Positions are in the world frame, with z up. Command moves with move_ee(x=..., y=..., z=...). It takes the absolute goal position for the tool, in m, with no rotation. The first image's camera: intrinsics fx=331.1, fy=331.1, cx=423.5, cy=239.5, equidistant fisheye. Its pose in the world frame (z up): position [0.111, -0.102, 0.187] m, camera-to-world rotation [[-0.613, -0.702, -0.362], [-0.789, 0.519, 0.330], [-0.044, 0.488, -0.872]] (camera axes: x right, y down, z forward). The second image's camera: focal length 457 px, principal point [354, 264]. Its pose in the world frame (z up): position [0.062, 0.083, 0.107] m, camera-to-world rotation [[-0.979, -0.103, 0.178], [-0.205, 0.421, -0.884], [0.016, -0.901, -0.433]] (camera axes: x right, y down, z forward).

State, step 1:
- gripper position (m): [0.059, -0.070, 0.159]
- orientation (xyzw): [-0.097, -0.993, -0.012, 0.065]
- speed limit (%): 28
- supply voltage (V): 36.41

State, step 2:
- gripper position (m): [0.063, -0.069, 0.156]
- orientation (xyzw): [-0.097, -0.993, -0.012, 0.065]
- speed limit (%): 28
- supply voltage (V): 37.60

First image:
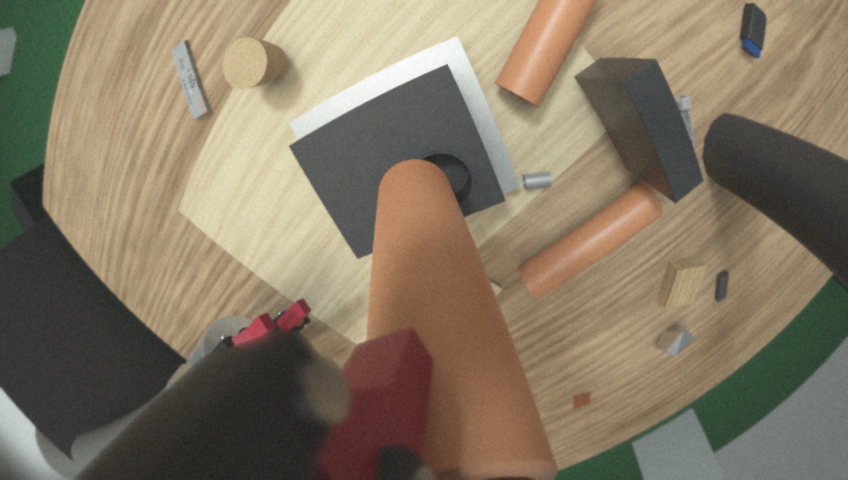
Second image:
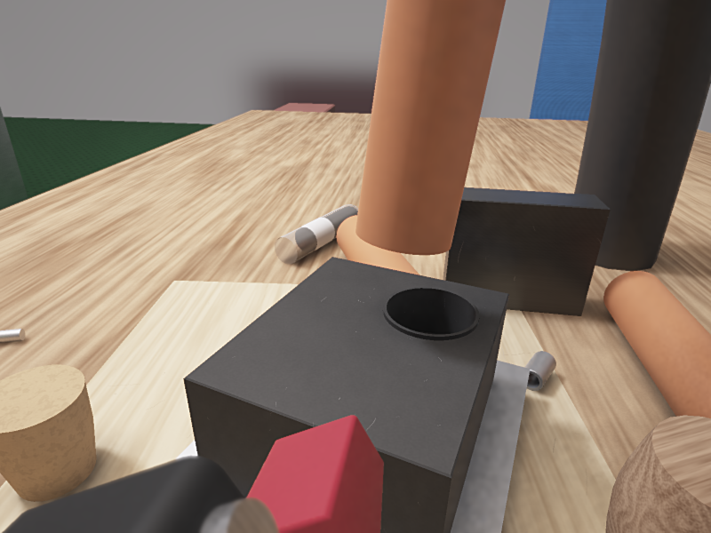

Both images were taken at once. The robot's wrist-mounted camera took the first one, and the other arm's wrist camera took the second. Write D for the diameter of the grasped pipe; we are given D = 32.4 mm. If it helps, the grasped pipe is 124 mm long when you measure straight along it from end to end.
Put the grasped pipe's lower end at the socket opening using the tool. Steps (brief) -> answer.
Now at [0.063, -0.069, 0.156]
Move by [-0.012, -0.006, -0.030]
x: 0.063 - 0.012 = 0.051
y: -0.069 - 0.006 = -0.075
z: 0.156 - 0.030 = 0.126
Answer: move_ee(x=0.051, y=-0.075, z=0.126)

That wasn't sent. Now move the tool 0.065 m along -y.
move_ee(x=0.063, y=-0.134, z=0.156)

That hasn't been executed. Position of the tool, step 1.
[0.059, -0.070, 0.159]

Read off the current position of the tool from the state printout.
[0.063, -0.069, 0.156]
